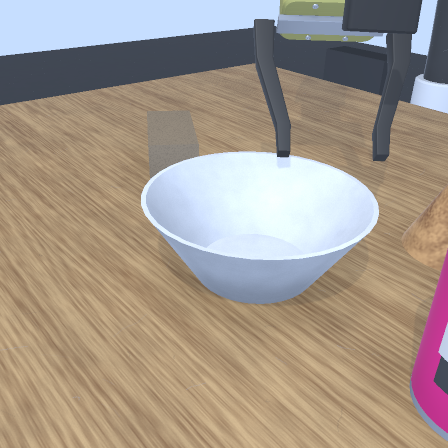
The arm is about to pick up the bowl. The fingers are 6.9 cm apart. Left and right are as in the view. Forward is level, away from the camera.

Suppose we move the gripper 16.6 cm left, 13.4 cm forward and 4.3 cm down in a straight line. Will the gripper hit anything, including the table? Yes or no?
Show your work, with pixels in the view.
Path of the gripper's tip: (332, 155) to (150, 142)
Height above the table: 7.0 cm to 2.7 cm
After 2.1 cm, a finger hits the bowl at (266, 154).
Answer: Yes
